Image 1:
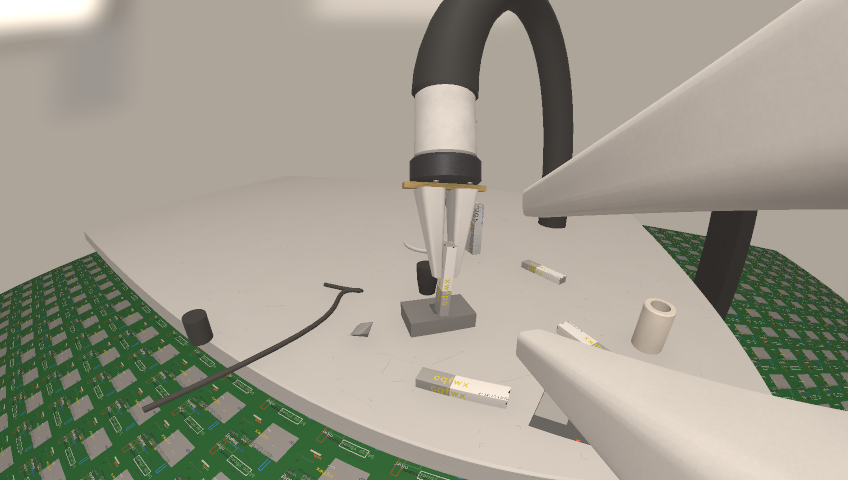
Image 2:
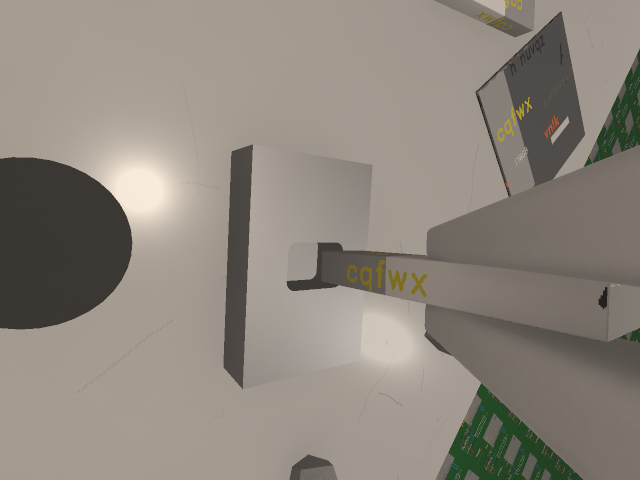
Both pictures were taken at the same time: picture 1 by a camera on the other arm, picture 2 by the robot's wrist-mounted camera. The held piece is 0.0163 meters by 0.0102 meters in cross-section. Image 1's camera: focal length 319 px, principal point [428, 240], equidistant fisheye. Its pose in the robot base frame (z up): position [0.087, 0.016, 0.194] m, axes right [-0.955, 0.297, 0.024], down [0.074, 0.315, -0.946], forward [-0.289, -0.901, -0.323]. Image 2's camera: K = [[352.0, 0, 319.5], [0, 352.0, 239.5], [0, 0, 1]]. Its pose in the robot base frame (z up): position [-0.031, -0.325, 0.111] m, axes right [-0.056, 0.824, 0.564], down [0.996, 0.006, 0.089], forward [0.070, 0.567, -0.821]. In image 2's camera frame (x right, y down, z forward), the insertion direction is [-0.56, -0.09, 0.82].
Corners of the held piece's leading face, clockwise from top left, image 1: [434, 309], [443, 308], [448, 316], [439, 316]
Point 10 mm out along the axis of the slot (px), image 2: [334, 270]
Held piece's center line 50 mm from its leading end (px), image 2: [478, 284]
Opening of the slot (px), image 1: [438, 308]
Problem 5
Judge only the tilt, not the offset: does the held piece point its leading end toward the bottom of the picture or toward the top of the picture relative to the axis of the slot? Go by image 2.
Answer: Down
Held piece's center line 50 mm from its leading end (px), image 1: [446, 268]
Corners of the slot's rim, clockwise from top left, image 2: [288, 242], [343, 242], [340, 287], [286, 291]
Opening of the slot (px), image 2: [316, 266]
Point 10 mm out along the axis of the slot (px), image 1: [438, 300]
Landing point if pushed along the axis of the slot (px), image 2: [340, 265]
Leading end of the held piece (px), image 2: [340, 265]
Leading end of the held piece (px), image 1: [441, 312]
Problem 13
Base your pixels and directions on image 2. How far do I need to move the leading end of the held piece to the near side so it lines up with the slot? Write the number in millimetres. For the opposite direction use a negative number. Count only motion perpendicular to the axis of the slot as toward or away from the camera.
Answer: 9.6
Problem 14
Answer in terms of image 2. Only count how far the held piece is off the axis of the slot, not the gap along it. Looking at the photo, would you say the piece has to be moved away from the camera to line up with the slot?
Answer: No
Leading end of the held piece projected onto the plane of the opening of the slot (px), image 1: [441, 312]
